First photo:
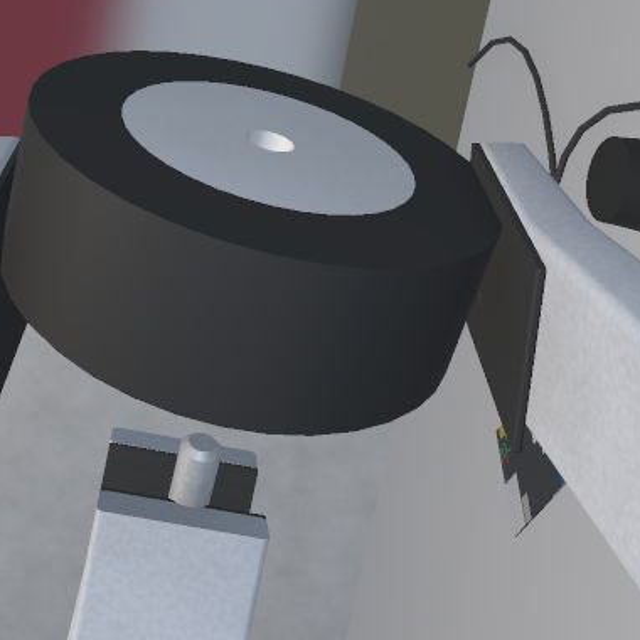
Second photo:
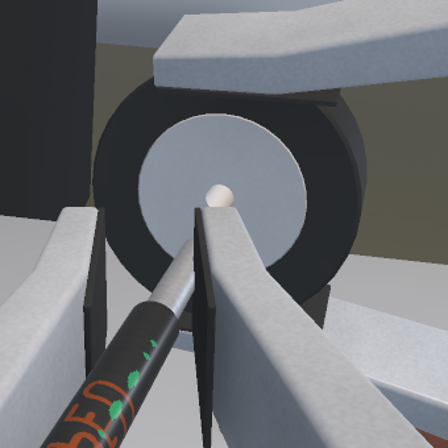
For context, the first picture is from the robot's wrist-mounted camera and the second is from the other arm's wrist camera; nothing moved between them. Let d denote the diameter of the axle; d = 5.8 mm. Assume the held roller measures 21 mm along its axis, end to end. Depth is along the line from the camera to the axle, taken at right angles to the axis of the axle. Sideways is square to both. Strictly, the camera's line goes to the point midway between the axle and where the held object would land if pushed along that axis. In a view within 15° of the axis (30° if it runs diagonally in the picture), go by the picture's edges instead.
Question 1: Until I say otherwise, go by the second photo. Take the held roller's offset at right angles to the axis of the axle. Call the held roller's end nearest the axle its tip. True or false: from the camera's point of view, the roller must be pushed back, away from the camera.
True
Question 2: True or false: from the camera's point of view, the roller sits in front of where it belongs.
True
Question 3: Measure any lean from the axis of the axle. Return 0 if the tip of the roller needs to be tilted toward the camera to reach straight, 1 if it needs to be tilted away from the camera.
1
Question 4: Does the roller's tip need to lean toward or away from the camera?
It needs to lean away from the camera.
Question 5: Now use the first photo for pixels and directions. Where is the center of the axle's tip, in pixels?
(202, 442)
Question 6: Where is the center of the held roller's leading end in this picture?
(228, 288)
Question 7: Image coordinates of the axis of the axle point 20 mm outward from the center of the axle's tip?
(232, 318)
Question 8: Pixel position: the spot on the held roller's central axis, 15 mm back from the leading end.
(257, 185)
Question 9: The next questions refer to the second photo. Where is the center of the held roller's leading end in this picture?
(219, 198)
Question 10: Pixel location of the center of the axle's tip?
(198, 250)
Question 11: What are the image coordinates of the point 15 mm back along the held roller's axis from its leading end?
(233, 177)
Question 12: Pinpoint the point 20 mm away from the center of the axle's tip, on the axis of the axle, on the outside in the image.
(221, 211)
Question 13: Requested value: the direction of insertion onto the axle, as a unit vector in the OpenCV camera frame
[-0.30, 0.36, -0.89]
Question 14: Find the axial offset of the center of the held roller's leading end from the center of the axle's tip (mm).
23.6 mm
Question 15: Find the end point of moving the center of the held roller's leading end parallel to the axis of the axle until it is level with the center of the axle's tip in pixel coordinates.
(191, 242)
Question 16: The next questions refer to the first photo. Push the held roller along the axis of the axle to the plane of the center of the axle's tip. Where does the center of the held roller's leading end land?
(193, 434)
